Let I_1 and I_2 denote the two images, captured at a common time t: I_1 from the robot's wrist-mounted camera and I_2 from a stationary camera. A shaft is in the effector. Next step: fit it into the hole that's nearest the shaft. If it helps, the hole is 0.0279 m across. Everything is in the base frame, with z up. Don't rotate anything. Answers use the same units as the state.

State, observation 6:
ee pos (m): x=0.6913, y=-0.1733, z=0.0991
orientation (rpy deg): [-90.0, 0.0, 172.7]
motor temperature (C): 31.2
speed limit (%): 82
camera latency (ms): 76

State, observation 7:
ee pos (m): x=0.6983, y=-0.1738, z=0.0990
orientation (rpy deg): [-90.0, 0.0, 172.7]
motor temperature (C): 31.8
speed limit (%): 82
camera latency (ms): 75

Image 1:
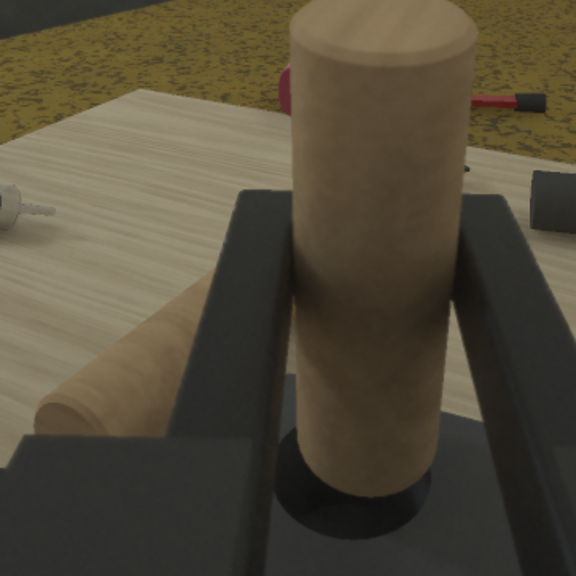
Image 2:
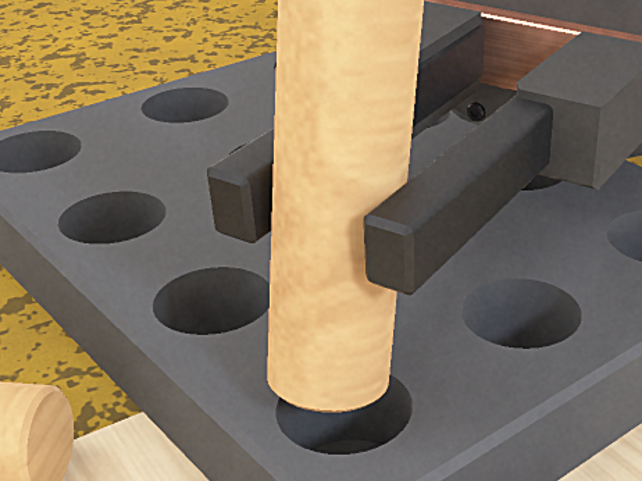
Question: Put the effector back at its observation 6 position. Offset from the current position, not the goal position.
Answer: x=-0.0070, y=0.0005, z=0.0001
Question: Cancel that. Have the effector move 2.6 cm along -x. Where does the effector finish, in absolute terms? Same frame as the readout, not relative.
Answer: x=0.6723, y=-0.1738, z=0.0990
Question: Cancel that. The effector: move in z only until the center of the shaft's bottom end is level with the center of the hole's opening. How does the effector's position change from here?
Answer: x=0.0000, y=0.0000, z=-0.0062
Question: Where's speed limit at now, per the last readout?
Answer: 82%
